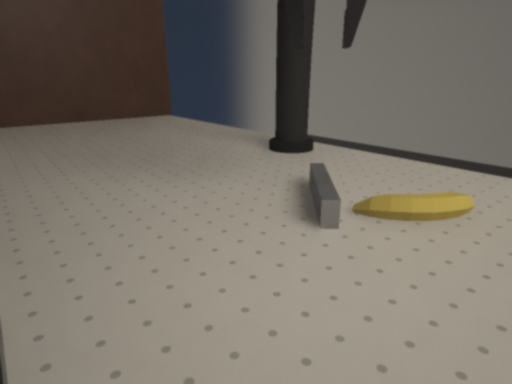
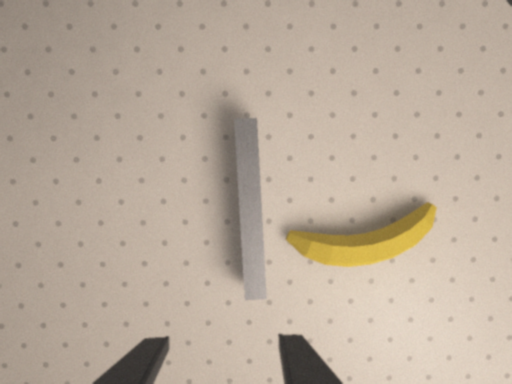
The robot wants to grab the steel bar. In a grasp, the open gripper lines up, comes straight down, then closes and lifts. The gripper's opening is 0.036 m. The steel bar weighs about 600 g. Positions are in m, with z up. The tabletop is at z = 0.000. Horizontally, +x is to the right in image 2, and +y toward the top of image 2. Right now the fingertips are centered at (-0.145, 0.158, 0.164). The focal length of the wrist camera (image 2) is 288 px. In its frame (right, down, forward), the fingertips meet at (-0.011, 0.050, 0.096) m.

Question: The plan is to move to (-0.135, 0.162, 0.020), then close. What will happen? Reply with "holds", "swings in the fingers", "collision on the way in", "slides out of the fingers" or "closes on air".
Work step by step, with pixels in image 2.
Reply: Open fingertips: (230, 235) and (273, 234)
Their height above the table: 0.020 m
Way in: clear.
The fingers overlap it by 0.010 m from their tips.
Width at the pads: 0.017 m
Once gripped, the pads press on it head-on.
Weight: about 600 g
Center of mass: (250, 208), 0.021 m horizontally from the middle of where it's gripped
The pads can hold that.
Answer: holds

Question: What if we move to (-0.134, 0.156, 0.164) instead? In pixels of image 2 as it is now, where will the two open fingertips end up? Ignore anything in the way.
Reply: (204, 347) and (312, 345)

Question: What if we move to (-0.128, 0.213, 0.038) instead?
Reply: (238, 173) and (285, 172)

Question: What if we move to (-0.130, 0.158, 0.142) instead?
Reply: (222, 310) and (309, 308)

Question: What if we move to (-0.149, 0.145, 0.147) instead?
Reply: (173, 348) and (265, 346)
